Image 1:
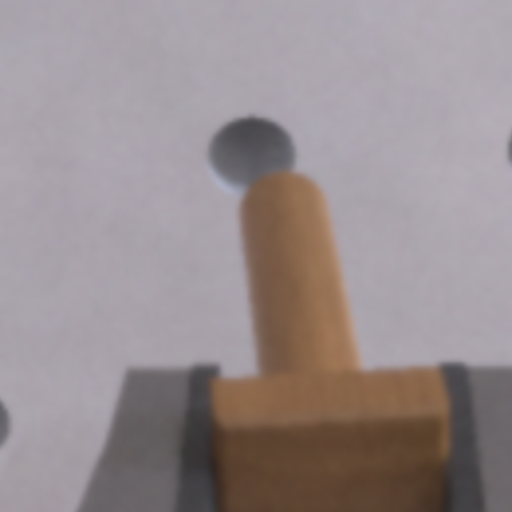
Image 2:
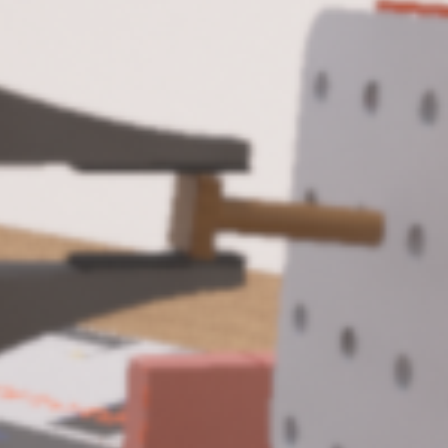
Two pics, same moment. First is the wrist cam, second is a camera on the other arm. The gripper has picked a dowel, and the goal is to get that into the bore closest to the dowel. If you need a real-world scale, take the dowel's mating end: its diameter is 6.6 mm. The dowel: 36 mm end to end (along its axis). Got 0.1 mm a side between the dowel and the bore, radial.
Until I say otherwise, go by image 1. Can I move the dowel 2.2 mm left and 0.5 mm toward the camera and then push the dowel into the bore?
No. Swing the dowel's back end 3 deg left, pivoting on its tip. Then make that move, and push it straight in.
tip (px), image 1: (283, 212)
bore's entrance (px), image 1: (251, 157)
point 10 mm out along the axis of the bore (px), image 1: (253, 222)
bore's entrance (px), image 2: (415, 242)
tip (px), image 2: (377, 229)
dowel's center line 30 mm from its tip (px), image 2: (213, 213)
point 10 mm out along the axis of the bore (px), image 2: (363, 241)
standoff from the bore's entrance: 7.8 mm
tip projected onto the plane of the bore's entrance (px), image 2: (417, 230)
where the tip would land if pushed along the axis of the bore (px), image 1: (280, 162)
